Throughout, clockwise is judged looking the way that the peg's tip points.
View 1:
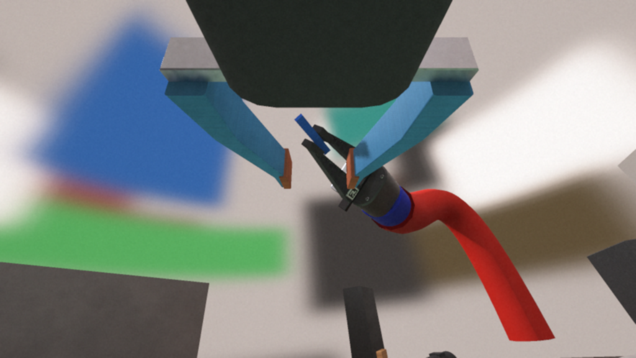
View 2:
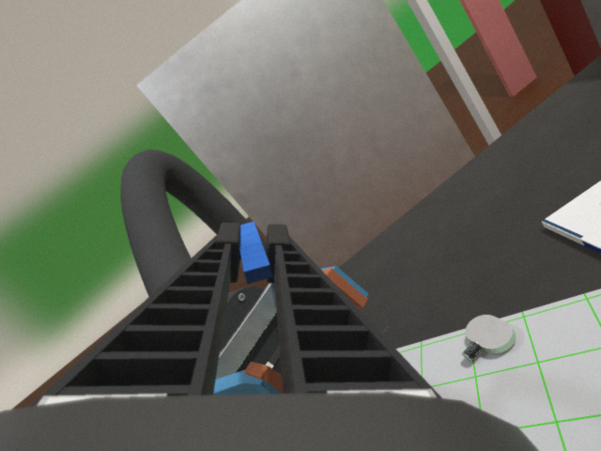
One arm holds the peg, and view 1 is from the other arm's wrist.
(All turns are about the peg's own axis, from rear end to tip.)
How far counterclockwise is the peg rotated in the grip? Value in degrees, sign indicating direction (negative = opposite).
16
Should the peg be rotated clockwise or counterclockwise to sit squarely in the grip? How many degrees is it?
clockwise, 16°
